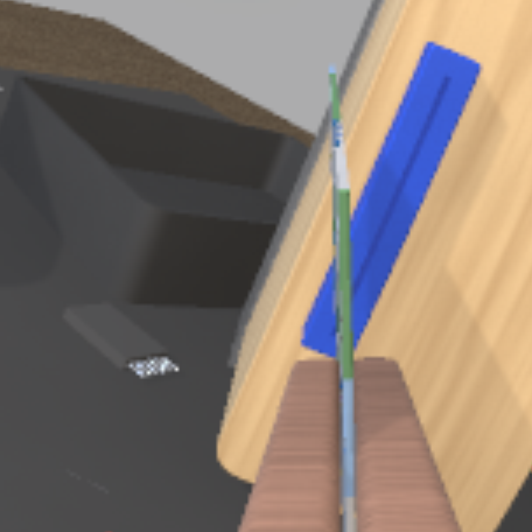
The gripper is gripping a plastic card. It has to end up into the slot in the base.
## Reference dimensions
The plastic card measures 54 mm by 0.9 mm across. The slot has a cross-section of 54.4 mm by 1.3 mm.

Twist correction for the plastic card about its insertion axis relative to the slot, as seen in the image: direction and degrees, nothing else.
clockwise 24°
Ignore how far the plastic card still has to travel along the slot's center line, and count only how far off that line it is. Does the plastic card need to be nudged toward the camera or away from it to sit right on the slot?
Away from it
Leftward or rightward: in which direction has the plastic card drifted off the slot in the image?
Leftward
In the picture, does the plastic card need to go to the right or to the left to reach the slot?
It needs to go to the right.
